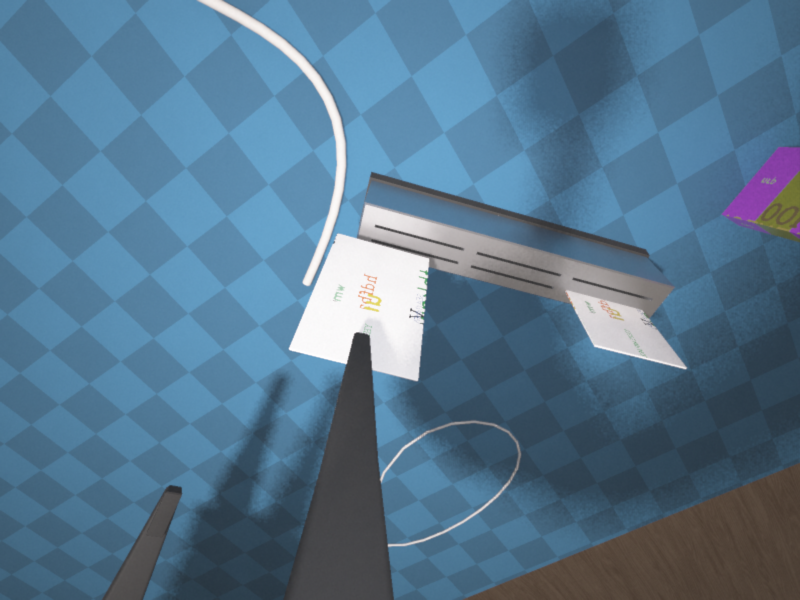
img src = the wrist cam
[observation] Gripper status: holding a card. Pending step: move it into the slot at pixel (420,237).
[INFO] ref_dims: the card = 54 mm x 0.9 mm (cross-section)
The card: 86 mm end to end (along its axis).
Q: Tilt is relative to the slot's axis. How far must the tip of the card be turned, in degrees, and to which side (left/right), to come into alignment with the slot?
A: 3 degrees, left

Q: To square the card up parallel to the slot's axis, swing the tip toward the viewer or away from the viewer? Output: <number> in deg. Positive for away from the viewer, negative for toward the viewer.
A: +7

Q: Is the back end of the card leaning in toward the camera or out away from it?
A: away

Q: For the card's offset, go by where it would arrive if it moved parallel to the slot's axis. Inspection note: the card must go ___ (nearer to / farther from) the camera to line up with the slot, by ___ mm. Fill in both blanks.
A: Nearer to, 3 mm

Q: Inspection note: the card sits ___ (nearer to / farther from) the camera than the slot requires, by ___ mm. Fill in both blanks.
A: Farther from, 3 mm

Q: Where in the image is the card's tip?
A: (383, 246)

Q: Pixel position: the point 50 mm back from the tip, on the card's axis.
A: (369, 305)

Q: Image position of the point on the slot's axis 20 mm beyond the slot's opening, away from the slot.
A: (419, 254)

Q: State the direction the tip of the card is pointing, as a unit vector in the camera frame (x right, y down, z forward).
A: [0.11, -0.67, 0.74]

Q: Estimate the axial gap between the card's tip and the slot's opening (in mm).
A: 10 mm

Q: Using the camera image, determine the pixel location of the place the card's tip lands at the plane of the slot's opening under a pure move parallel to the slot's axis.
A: (385, 238)

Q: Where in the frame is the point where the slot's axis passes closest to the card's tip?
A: (420, 245)

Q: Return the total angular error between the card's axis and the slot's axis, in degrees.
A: 8°
